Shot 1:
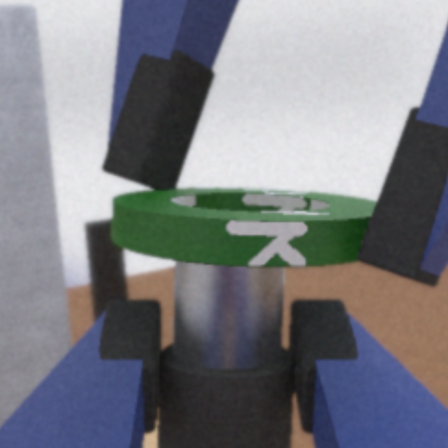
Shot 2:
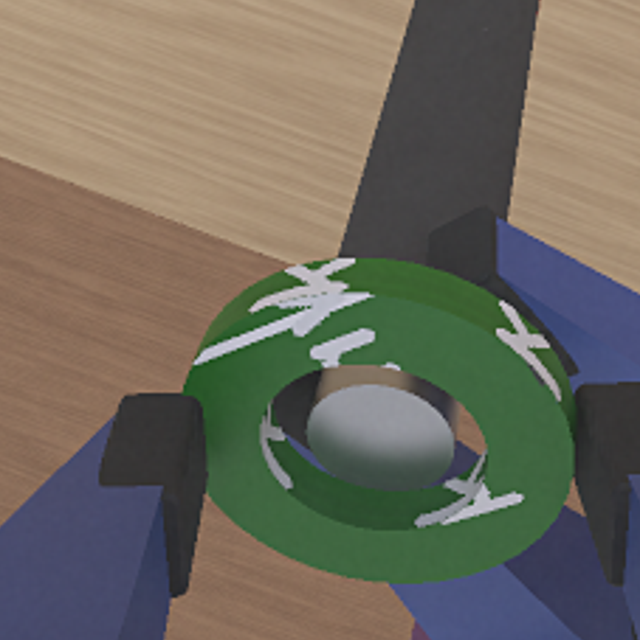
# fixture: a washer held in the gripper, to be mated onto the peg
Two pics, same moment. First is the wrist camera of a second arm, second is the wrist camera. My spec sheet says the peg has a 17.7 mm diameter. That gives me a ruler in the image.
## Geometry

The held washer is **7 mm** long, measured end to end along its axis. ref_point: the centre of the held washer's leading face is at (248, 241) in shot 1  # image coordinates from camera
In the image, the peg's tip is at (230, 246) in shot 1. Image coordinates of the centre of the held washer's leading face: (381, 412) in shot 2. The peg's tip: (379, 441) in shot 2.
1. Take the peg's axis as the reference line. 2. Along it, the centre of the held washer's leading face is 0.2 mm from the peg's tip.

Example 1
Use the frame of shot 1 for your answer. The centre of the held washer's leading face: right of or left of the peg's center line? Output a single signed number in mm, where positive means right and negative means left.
2.9
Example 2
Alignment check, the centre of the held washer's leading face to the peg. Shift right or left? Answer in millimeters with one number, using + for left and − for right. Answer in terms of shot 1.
2.9
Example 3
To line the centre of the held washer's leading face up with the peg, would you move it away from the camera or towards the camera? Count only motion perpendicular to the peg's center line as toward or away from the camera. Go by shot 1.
towards
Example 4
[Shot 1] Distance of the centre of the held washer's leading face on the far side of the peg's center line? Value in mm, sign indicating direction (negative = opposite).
3.8
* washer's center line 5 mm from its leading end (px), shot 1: (249, 211)
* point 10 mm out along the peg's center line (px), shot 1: (232, 183)
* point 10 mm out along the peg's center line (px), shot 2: (366, 502)
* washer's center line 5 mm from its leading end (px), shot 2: (374, 442)
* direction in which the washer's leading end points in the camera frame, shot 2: [0.17, -0.64, 0.75]
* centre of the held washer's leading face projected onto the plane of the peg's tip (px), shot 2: (381, 411)
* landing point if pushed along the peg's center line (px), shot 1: (248, 242)
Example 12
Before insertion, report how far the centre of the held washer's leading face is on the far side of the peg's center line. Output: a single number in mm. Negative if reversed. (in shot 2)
-4.8
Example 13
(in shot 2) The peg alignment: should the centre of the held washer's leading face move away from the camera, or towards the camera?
away
